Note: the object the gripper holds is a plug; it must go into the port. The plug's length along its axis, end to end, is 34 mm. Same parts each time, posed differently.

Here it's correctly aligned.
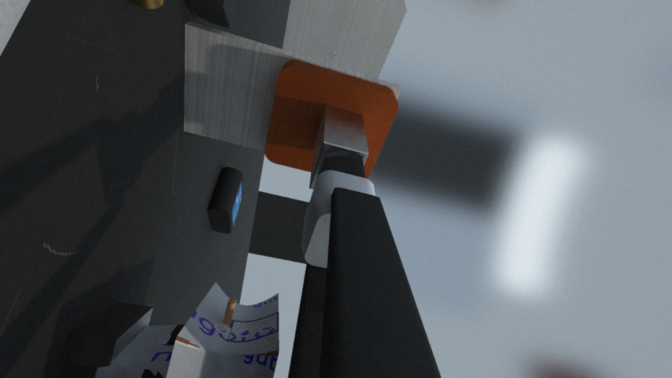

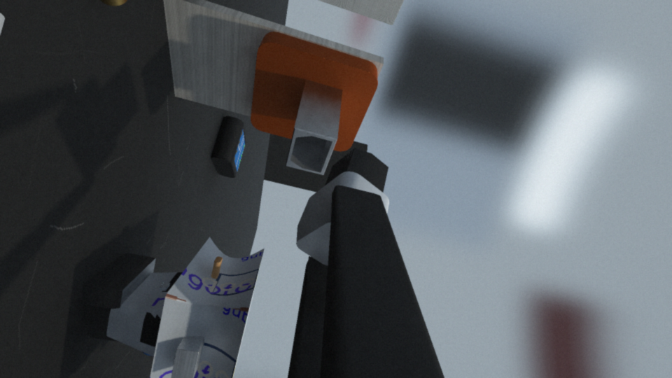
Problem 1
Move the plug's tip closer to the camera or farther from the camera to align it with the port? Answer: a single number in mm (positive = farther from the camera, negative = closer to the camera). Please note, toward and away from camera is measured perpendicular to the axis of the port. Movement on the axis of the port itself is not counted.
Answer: +8.3
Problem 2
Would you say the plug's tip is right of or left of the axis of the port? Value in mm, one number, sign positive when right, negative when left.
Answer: +18.2
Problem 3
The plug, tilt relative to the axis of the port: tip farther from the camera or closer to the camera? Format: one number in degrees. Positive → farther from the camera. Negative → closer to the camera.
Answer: +2
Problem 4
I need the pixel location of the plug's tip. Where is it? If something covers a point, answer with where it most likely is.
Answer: (357, 167)
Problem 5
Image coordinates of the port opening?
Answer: (309, 153)

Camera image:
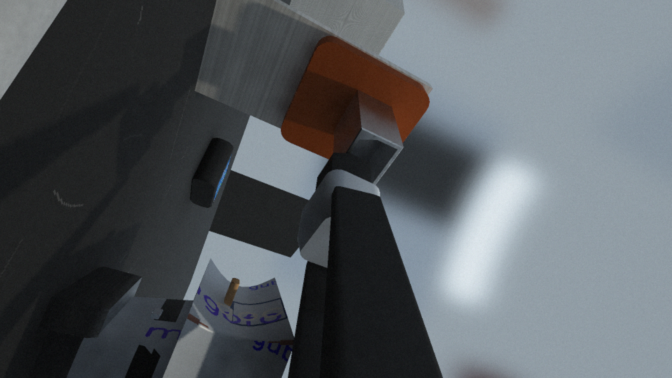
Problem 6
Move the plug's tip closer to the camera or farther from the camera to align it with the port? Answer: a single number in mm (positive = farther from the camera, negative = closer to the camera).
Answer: -3.3
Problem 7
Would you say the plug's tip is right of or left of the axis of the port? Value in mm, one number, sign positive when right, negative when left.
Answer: -9.3
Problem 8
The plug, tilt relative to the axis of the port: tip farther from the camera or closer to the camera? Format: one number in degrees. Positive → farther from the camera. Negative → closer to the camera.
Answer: -2
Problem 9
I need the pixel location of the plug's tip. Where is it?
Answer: (341, 172)
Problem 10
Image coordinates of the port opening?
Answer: (366, 161)

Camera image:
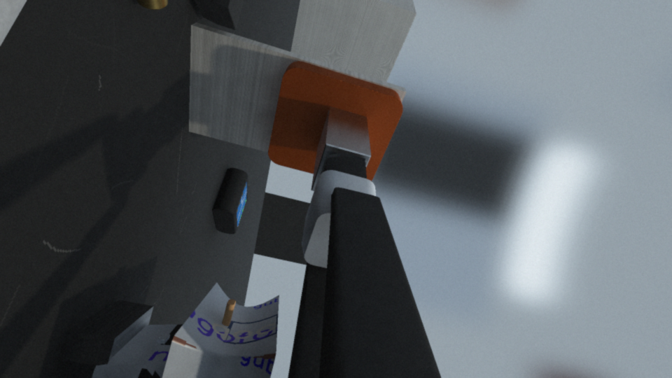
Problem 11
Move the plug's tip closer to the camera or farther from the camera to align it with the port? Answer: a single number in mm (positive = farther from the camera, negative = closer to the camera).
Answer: 0.0
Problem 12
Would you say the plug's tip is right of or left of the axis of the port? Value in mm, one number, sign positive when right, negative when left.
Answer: +0.1
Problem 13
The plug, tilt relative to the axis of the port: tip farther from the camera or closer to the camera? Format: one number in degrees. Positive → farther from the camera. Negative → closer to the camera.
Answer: 0
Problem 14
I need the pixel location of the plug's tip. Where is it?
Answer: (340, 176)
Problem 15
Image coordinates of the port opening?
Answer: (339, 174)

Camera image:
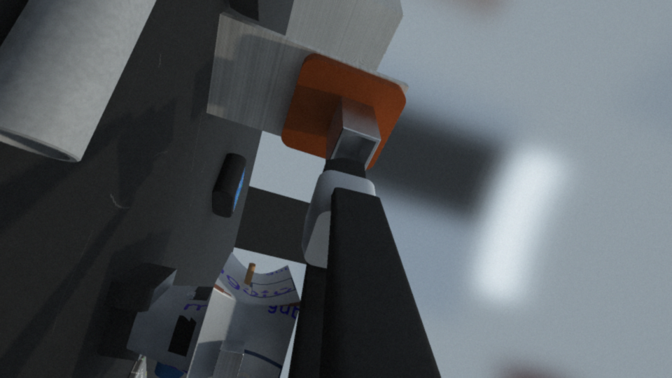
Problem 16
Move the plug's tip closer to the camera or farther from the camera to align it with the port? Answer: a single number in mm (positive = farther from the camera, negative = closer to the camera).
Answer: +2.3
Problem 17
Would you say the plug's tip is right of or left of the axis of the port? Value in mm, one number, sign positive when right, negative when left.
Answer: -5.5
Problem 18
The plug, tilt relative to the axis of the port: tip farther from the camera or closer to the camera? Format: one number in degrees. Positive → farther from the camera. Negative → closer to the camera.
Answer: +3
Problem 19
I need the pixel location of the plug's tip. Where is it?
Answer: (339, 178)
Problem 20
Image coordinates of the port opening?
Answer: (352, 155)

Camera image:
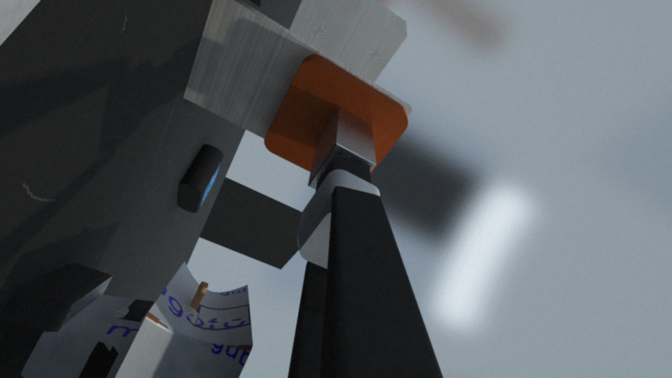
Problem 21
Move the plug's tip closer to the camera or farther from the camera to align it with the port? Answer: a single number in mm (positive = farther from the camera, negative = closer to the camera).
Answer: -0.1
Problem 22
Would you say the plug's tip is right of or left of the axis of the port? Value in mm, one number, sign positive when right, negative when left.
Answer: 0.0
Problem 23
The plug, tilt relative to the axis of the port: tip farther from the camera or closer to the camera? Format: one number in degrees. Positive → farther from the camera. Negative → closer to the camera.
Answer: 0
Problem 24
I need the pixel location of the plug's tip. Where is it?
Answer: (341, 177)
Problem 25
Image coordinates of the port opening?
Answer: (341, 175)

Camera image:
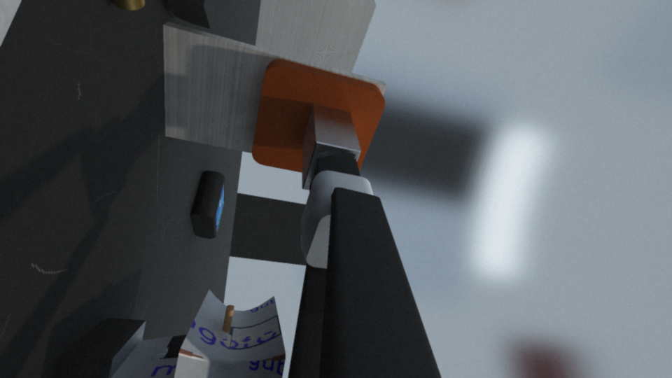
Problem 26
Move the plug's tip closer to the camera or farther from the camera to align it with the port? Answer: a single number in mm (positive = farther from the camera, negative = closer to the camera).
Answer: 0.0
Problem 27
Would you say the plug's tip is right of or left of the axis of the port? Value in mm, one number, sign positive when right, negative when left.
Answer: 0.0
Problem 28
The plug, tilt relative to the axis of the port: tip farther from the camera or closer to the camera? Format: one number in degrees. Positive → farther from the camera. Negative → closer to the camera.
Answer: 0
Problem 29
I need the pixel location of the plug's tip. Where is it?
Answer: (331, 175)
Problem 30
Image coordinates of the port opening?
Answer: (330, 171)

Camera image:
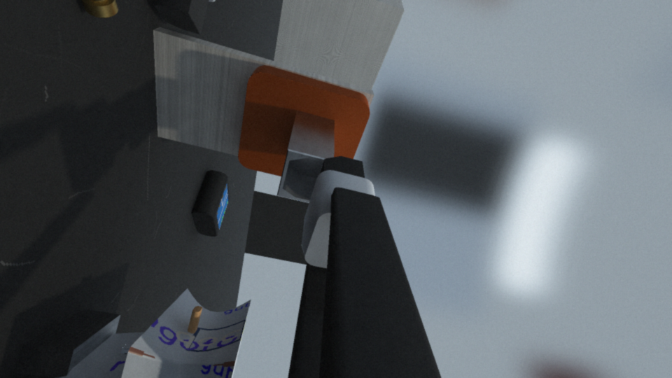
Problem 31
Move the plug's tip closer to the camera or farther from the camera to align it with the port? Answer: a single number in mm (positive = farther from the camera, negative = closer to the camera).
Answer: +2.4
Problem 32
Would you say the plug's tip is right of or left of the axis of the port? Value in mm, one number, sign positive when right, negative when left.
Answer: +12.0
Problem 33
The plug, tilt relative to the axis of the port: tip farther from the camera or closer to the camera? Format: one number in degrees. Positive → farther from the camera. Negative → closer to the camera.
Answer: +1
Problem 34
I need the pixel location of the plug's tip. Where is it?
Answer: (337, 176)
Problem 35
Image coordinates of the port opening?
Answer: (304, 179)
